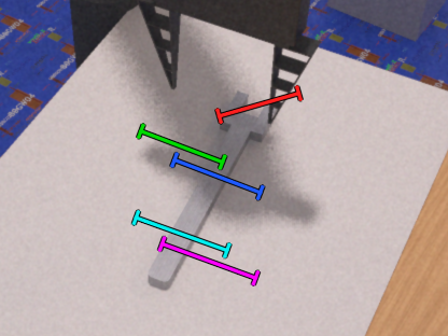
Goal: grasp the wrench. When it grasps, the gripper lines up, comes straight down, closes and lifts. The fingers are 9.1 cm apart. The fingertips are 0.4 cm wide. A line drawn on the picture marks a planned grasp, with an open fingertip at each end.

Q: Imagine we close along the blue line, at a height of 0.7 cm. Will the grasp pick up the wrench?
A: Yes.
